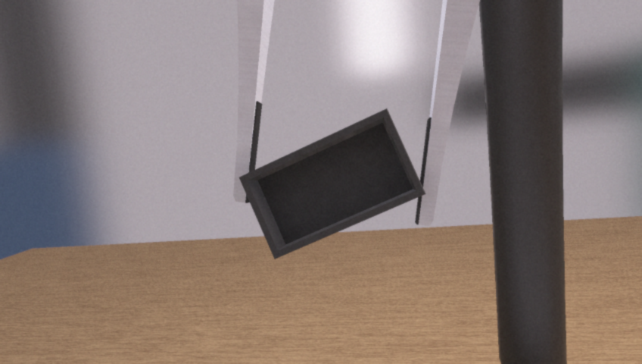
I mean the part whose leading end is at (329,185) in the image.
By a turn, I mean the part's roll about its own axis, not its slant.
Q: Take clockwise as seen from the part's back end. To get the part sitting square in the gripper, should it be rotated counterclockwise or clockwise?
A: Counterclockwise
